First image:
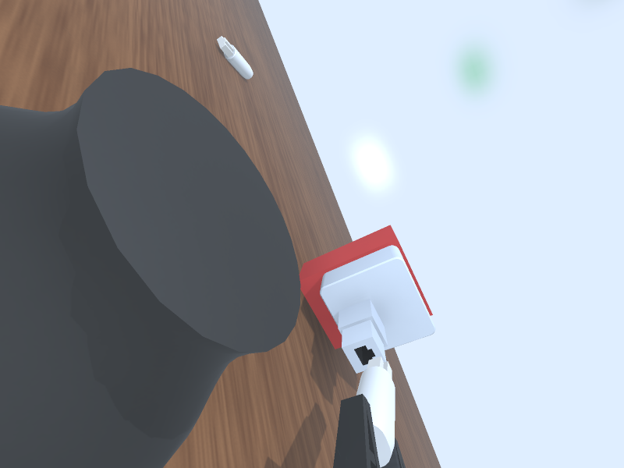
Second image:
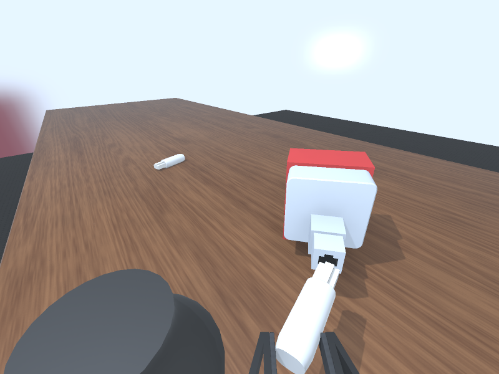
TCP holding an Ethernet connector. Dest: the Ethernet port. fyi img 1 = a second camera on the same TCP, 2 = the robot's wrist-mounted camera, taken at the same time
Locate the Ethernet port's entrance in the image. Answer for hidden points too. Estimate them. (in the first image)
(364, 355)
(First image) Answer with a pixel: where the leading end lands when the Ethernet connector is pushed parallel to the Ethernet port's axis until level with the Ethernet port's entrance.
(377, 348)
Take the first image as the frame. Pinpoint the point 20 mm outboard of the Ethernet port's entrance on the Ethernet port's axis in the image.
(366, 384)
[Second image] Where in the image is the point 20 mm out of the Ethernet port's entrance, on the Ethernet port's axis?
(330, 286)
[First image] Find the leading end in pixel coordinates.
(379, 369)
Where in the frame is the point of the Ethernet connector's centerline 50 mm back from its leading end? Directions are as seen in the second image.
(294, 349)
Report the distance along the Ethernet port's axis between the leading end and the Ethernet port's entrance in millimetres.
14.9 mm
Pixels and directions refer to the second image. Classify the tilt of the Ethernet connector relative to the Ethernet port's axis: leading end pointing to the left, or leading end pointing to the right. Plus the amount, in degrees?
Right, 20.0°
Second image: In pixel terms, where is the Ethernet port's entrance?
(327, 261)
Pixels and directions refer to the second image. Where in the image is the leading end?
(328, 269)
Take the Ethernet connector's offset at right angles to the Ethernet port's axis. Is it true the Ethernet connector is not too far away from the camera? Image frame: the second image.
Yes
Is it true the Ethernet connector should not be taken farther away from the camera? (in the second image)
No
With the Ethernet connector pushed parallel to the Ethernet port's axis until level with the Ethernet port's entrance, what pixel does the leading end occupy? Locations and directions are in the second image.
(327, 251)
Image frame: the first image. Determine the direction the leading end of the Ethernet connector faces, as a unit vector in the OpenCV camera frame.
[0.28, 0.02, 0.96]
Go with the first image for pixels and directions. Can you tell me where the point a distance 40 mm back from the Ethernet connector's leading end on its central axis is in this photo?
(373, 417)
